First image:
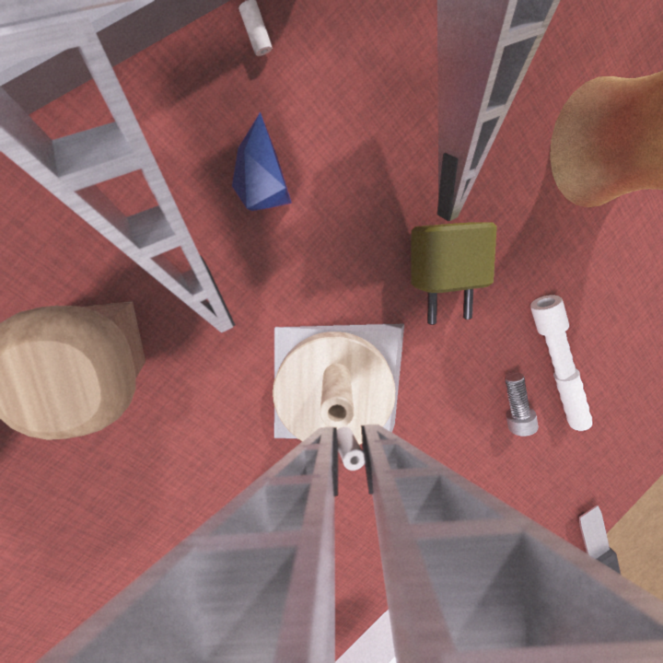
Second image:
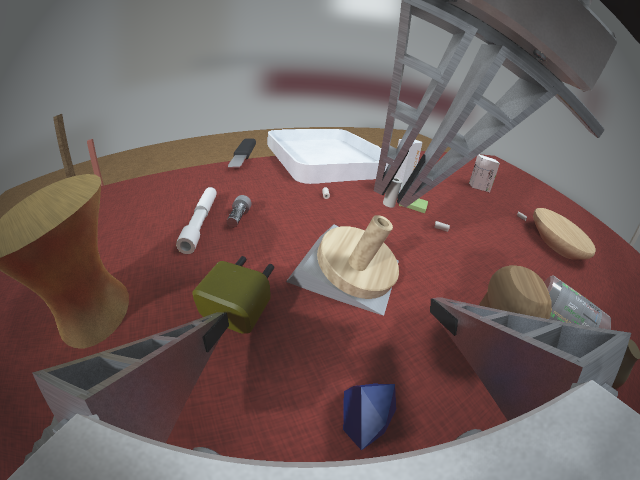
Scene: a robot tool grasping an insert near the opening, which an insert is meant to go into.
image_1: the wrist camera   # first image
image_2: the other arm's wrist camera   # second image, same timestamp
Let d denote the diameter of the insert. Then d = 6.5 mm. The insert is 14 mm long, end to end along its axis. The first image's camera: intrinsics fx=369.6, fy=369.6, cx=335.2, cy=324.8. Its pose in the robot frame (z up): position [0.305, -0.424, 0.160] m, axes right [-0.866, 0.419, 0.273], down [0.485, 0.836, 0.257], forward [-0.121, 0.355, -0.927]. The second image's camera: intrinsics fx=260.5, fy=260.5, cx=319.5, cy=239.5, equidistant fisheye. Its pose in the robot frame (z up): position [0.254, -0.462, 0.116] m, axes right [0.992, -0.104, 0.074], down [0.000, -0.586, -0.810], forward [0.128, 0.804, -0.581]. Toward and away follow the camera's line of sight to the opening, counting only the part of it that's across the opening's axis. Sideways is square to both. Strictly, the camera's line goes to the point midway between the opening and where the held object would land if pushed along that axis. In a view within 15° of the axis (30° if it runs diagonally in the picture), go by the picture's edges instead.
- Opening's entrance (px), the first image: (337, 413)
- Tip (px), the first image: (343, 435)
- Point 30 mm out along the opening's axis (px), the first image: (337, 466)
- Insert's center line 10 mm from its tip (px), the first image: (351, 452)
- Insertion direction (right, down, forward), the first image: [0.00, -0.25, 0.97]
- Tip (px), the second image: (388, 204)
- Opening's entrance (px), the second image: (383, 222)
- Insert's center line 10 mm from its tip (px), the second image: (393, 187)
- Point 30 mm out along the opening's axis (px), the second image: (411, 175)
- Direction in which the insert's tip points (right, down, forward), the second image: [-0.12, 0.77, 0.62]
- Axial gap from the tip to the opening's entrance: 9.5 mm
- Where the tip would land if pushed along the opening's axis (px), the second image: (380, 217)
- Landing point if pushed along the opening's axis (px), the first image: (342, 420)
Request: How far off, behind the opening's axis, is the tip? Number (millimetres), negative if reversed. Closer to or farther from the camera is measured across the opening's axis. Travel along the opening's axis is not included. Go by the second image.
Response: 2.8
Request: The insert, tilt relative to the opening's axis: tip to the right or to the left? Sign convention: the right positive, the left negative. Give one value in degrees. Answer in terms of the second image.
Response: 12.1
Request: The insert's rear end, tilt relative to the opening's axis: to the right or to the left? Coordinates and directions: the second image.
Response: Left
